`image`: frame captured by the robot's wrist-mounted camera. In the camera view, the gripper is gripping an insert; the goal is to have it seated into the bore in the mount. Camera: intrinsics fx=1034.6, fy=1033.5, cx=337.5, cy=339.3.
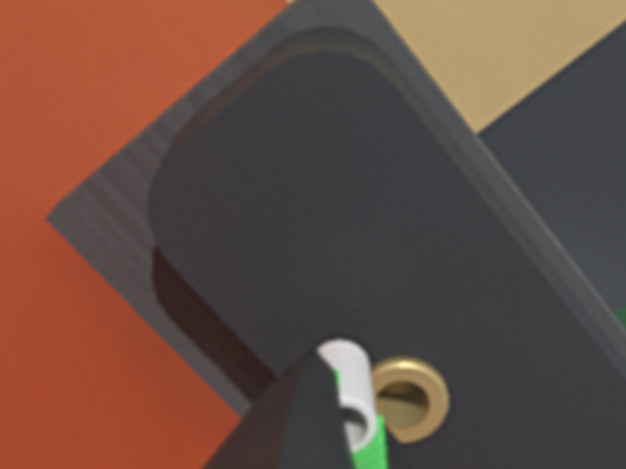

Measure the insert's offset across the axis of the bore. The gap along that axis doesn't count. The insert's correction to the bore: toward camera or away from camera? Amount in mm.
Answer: Away from camera, 11.4 mm.
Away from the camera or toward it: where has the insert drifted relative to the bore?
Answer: Toward it
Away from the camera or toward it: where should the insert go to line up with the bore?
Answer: Away from it
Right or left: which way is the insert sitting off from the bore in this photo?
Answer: left
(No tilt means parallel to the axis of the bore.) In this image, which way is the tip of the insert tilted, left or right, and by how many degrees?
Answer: Left, 2.4 degrees
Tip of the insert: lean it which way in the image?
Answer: Right
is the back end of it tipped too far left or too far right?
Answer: right
